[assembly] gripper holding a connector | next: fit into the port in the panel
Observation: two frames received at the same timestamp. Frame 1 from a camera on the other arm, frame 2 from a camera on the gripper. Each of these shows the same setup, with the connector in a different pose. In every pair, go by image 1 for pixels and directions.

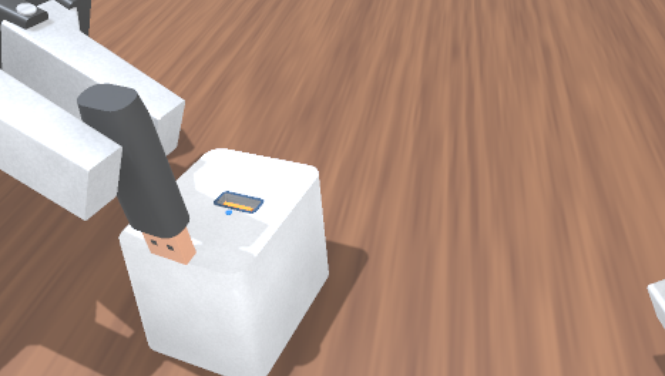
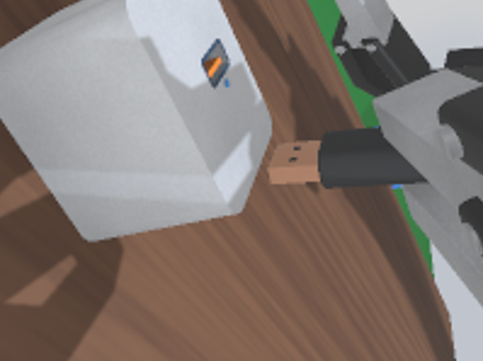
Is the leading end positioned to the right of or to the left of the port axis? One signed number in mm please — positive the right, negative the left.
-19.9
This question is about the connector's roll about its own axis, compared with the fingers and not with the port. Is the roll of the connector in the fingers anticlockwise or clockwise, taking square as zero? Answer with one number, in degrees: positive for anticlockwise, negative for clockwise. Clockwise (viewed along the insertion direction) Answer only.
0
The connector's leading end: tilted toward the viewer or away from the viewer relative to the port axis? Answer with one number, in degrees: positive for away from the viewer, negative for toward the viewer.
7
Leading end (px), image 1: [173, 253]
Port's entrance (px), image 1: [238, 202]
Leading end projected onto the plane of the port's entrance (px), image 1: [176, 262]

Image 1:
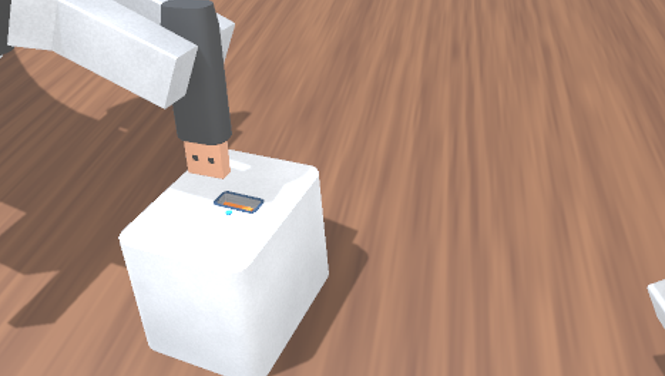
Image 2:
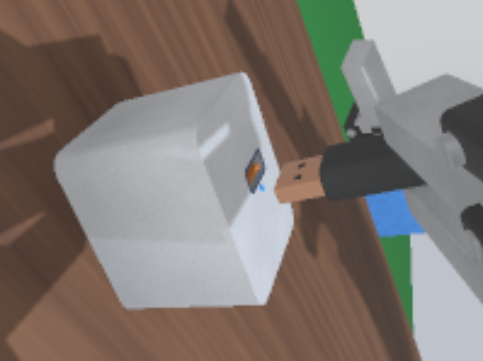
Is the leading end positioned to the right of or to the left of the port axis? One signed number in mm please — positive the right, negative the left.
-6.8
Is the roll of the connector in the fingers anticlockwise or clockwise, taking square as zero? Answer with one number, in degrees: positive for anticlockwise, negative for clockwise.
0
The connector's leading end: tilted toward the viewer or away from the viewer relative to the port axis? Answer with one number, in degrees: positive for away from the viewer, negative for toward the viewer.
-3
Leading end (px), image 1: [209, 172]
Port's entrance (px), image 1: [238, 202]
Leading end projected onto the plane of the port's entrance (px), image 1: [214, 197]

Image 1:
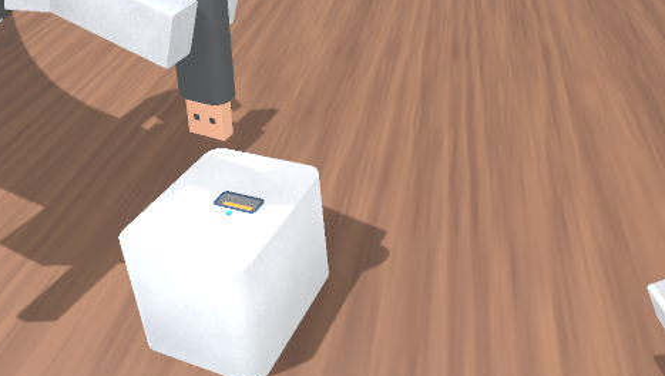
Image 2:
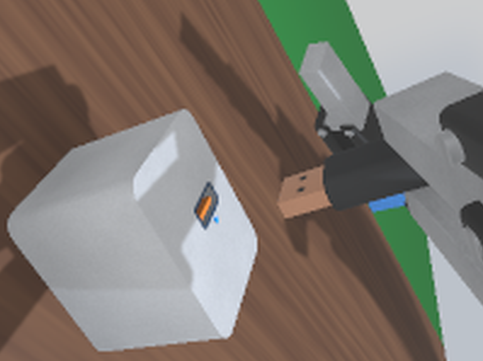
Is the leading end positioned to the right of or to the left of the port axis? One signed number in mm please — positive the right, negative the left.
-4.2
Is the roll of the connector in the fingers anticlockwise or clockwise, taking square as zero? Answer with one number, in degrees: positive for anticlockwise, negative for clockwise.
-1
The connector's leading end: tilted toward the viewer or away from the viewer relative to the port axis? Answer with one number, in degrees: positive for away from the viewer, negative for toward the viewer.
0
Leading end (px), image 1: [211, 133]
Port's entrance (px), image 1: [238, 202]
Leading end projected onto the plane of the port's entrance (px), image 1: [223, 200]

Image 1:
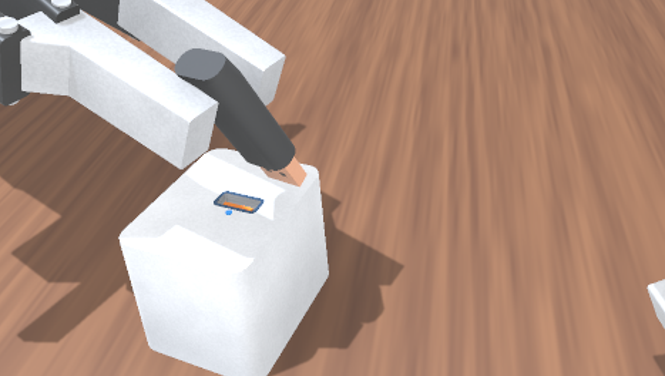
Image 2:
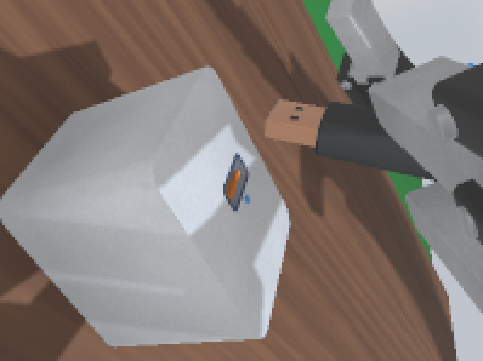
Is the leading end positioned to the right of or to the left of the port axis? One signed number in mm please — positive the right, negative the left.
15.1
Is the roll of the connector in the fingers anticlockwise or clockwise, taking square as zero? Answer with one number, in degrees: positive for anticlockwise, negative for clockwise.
-3
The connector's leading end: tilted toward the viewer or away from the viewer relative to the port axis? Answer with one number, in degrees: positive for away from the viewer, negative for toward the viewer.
19
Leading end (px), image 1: [287, 175]
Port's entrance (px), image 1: [238, 202]
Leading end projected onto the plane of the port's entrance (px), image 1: [290, 199]

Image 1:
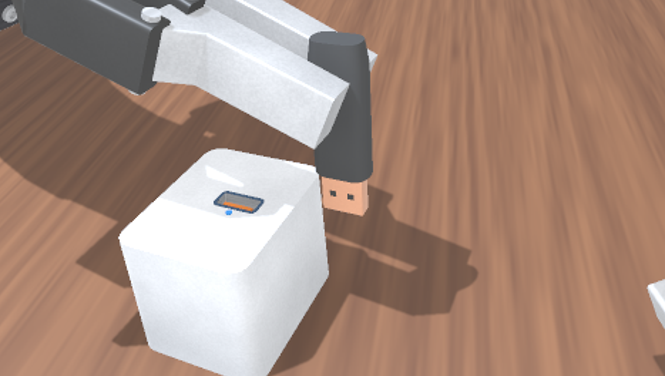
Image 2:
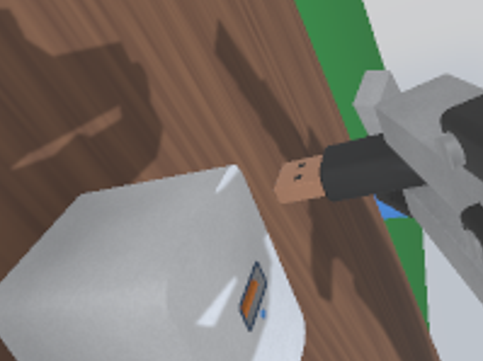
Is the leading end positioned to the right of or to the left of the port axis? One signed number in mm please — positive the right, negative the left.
30.4
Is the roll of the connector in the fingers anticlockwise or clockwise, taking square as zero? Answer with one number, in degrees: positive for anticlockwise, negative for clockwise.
1
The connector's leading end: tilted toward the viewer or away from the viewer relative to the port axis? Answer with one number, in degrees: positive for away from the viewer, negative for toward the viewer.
-2
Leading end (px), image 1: [345, 207]
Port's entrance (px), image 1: [238, 202]
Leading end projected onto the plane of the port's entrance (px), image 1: [346, 211]
